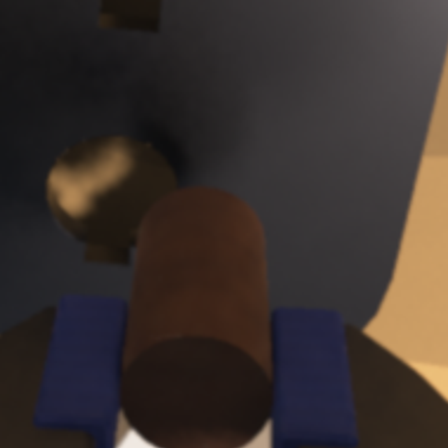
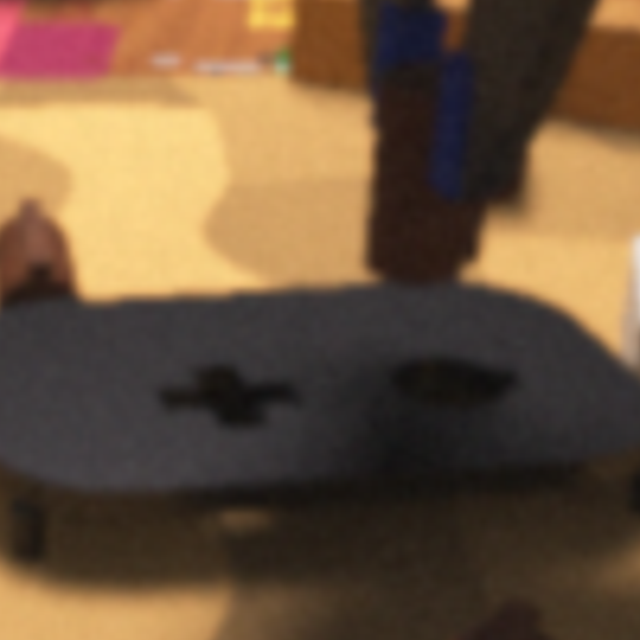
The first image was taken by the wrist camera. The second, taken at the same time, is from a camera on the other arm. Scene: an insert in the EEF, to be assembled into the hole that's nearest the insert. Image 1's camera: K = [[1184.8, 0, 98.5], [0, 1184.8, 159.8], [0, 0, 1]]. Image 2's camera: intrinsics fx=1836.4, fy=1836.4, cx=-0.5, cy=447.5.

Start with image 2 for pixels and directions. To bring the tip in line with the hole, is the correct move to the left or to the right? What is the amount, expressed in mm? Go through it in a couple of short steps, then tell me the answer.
Tip at (413, 265), hole at (449, 381)
Gap along the axis ≈ 14.2 mm
Pushed straight in, it lands at (403, 351)
Its miss has a component of 49.0 px to the left
Scale that way ≈ 6.82 px/mm
Offset = 49.0 / 6.82 = 7.2 mm
Answer: Right, 7.2 mm
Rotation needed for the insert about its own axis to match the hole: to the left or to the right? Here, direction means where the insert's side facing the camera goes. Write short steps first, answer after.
Across its tip, its midline runs from (358, 271) to (467, 259)
Matched to the hole, that would run from (356, 269) to (469, 260)
So it's rolled about 4° to the right
Answer: Left
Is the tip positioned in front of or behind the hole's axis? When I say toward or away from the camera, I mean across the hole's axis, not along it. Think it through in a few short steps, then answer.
Image 2: tip at (413, 265), hole at (449, 381)
Image 1: tip at (200, 241), hole at (112, 195)
Let g be the gap along the axis, d the offset away from image 2's camera, and s the offset to the right in image 2
s ≈ -7.2 mm
In image 2 it looks 16.6 mm out along the axis: 0.91 g + 0.42 d + 0.01 s = 16.6
In image 1 it looks 10.9 mm across the axis (right is positive): 0.93 d - 0.38 s = 10.9
Solving: g = 14.3 mm, d = 8.8 mm
Answer: Behind
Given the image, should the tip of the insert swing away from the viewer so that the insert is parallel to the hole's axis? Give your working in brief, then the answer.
If it were straight, the insert would be seen about 68° from end-on
It's seen about 66° from end-on
Its tail end leans 68 - 66 = 2° toward the viewer, so its tip points away from the viewer
Answer: No
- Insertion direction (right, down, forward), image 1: [0.06, -0.49, 0.87]
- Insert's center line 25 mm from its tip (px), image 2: (429, 104)
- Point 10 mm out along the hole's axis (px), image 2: (457, 319)
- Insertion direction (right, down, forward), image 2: [0.00, 0.88, 0.47]
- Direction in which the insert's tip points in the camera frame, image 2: [0.02, 0.86, 0.50]
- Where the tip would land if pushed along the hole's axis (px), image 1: (199, 181)
